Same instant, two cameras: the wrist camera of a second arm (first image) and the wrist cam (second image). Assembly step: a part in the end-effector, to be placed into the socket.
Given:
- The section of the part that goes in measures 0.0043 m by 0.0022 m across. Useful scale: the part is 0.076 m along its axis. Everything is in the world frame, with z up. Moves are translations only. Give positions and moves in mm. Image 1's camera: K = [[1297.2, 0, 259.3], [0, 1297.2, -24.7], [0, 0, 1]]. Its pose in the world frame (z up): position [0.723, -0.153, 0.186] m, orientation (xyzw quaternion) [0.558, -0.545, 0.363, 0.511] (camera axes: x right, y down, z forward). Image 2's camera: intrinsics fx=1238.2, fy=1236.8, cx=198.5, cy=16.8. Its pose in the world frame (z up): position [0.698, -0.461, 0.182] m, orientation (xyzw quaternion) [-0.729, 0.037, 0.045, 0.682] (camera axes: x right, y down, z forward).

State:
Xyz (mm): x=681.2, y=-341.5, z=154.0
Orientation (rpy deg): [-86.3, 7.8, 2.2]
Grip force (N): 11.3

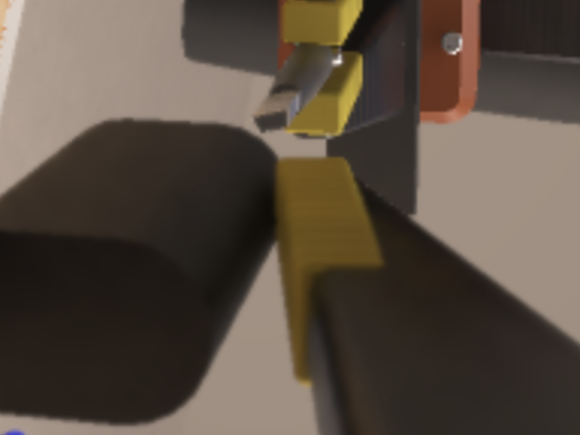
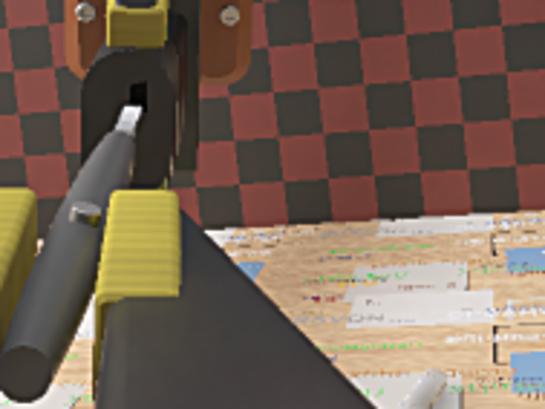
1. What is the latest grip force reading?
11.3 N
